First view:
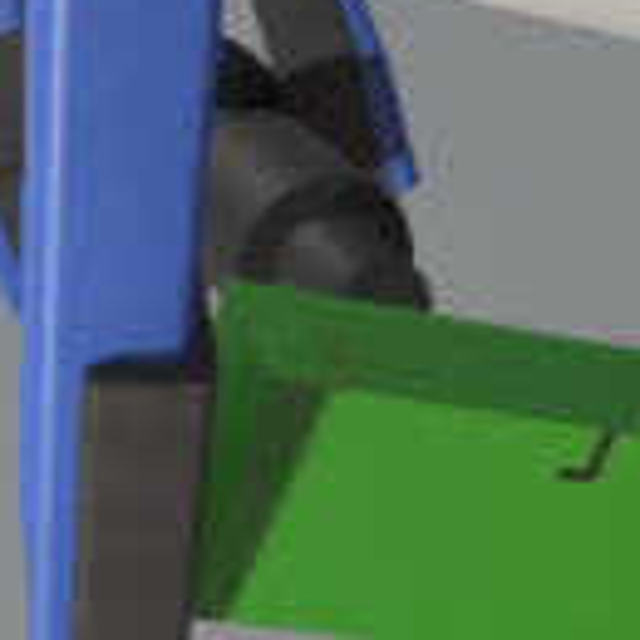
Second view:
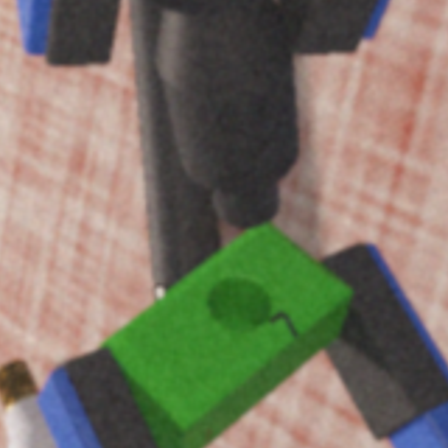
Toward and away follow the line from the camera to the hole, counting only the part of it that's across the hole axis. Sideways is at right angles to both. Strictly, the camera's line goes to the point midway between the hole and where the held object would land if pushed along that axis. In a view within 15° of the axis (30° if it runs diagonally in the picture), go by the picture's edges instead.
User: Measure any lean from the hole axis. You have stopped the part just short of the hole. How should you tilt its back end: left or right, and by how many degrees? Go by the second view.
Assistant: Right, 10°
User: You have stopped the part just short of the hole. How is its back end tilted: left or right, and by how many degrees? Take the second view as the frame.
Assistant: Left, 10°
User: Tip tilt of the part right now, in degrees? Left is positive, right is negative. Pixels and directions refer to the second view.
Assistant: -10°
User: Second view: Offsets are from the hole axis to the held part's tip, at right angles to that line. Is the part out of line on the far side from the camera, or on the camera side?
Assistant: On the far side from the camera, 2.8 mm.
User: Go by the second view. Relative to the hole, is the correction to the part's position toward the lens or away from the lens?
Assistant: Toward the lens
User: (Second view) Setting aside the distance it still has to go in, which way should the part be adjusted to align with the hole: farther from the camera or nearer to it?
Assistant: Nearer
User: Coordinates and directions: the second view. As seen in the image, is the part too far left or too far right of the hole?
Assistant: Too far left
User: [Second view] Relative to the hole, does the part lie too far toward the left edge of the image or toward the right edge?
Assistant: It lies too far toward the left edge.
